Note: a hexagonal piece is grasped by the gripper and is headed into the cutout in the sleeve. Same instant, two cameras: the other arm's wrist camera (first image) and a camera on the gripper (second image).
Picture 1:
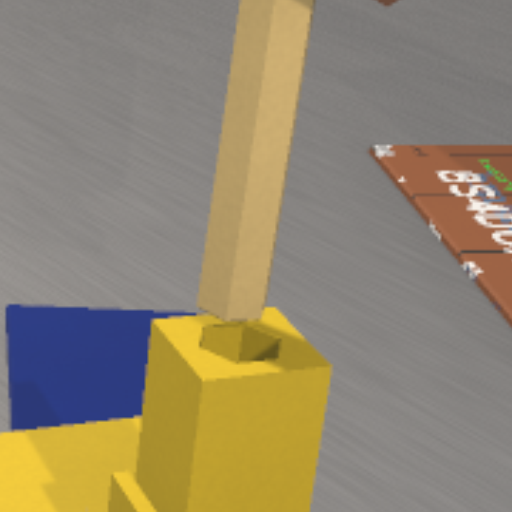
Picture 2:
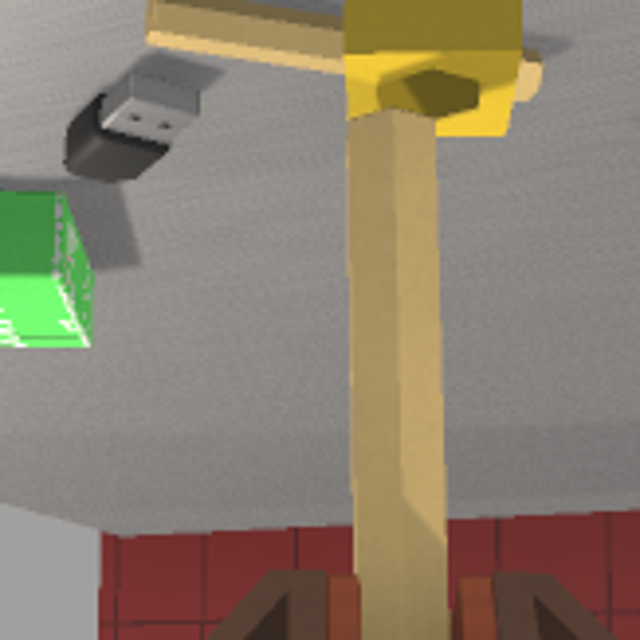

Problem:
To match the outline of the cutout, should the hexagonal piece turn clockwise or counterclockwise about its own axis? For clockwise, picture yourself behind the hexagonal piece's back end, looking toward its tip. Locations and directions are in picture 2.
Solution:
Counterclockwise
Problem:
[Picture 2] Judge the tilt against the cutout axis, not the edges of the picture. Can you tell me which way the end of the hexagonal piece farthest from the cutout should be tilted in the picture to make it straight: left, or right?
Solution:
Left
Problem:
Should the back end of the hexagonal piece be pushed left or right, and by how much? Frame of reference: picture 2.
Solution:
Left, 2°
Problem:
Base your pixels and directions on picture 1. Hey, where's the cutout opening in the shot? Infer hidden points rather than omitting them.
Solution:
(240, 342)
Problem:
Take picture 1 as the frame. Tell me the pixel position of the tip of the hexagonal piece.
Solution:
(231, 306)
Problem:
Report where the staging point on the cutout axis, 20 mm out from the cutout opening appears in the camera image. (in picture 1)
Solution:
(263, 164)
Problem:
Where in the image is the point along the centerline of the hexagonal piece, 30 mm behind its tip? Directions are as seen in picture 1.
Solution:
(272, 36)
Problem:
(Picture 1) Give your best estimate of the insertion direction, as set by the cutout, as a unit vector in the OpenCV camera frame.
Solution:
[-0.03, 0.91, 0.42]
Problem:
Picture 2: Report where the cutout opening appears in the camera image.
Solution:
(430, 97)
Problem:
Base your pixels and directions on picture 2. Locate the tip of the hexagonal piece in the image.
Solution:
(389, 127)
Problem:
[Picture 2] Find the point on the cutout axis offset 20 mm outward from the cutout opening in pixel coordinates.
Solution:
(429, 343)
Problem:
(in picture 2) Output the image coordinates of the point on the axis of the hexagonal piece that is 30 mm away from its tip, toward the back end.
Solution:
(398, 502)
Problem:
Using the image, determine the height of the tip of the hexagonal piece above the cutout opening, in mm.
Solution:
2.5 mm
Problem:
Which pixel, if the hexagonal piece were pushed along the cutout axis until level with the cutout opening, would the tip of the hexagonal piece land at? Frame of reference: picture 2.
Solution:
(389, 97)
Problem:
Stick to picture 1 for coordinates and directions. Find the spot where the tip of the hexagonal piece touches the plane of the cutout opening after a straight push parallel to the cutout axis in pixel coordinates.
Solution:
(228, 327)
